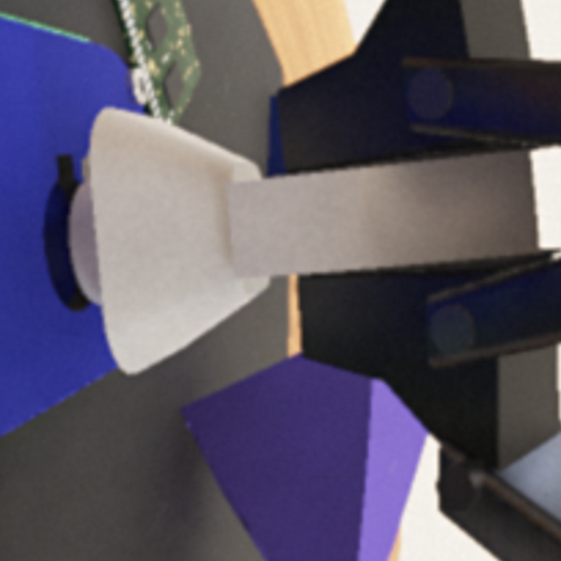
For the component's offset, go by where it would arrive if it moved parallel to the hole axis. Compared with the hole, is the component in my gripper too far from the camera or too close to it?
It's too far from the camera.

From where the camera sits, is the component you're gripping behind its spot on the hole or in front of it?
Behind
